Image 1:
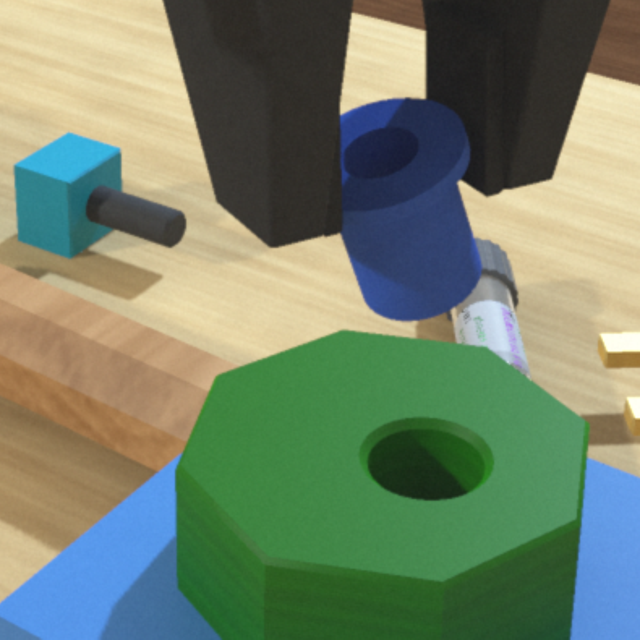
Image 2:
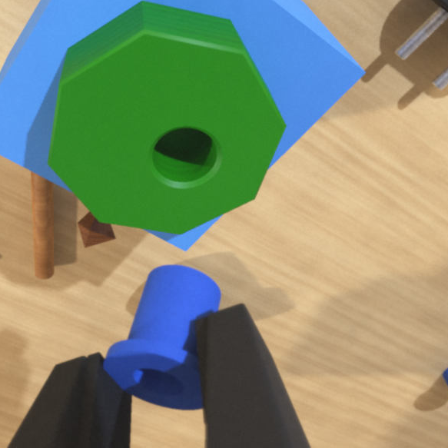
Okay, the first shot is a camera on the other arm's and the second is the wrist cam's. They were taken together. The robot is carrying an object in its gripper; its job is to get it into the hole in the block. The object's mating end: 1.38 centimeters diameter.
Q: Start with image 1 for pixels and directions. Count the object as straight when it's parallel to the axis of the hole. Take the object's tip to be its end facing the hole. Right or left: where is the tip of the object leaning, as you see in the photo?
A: right
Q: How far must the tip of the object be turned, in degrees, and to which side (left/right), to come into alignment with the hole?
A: 16 degrees, left
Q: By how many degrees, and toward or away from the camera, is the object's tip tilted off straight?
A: 12 degrees, away from the camera.
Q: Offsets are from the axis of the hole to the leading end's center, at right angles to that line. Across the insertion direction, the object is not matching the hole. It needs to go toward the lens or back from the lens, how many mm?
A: Back from the lens, 8.5 mm.
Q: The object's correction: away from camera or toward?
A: Away from the camera.
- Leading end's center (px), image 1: [421, 276]
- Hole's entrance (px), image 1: [426, 457]
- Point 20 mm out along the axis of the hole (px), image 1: [433, 318]
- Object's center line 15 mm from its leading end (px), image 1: [387, 175]
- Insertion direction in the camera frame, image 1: [-0.02, 0.92, 0.40]
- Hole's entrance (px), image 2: [185, 158]
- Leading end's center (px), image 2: [183, 288]
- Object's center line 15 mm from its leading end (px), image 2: [163, 363]
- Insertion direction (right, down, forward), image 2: [-0.02, -0.57, 0.82]
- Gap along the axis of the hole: 30.8 mm
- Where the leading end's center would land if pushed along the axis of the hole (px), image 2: [172, 188]
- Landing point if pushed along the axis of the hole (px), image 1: [410, 500]
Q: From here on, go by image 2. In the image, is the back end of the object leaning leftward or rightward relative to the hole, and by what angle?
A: Leftward, 18°
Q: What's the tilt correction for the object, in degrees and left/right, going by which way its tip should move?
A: 18° left
